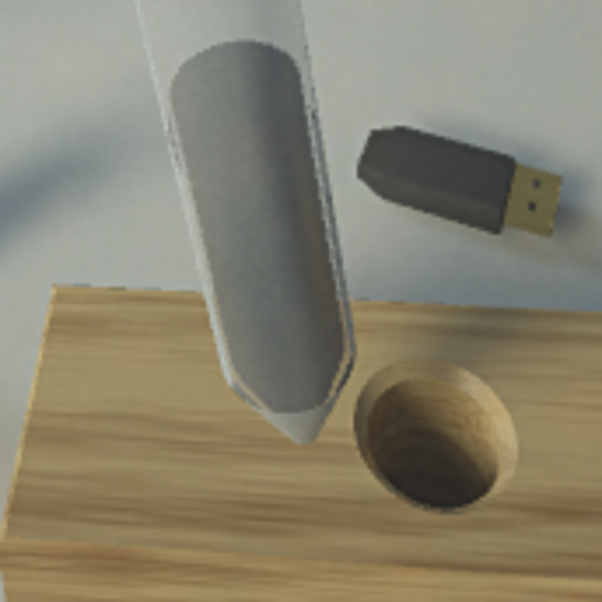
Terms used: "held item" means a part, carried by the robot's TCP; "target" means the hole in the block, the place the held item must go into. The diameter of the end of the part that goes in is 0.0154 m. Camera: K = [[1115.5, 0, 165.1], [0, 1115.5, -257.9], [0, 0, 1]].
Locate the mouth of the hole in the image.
(434, 431)

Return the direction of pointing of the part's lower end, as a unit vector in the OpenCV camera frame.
[0.18, 0.90, 0.40]

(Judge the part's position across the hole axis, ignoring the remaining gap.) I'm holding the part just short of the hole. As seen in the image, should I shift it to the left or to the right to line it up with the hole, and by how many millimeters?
To the right, 15.4 mm

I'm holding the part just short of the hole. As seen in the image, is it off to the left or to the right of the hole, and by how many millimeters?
To the left, 15.4 mm

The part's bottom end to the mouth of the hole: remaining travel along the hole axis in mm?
7.9 mm

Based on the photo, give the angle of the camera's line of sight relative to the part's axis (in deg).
34.4°

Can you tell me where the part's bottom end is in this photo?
(303, 428)

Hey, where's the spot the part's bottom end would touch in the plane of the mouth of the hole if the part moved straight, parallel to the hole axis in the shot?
(303, 471)

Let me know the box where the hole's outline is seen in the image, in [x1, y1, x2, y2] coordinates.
[367, 369, 503, 499]

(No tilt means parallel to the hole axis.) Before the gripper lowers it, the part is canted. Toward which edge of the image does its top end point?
Left

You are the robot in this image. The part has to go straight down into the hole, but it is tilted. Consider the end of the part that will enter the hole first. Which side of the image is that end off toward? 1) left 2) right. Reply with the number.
2

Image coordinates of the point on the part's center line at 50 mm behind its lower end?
(237, 99)

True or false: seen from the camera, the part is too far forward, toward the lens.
True

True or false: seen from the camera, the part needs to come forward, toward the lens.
False

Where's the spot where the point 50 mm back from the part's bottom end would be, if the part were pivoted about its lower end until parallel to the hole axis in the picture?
(308, 96)
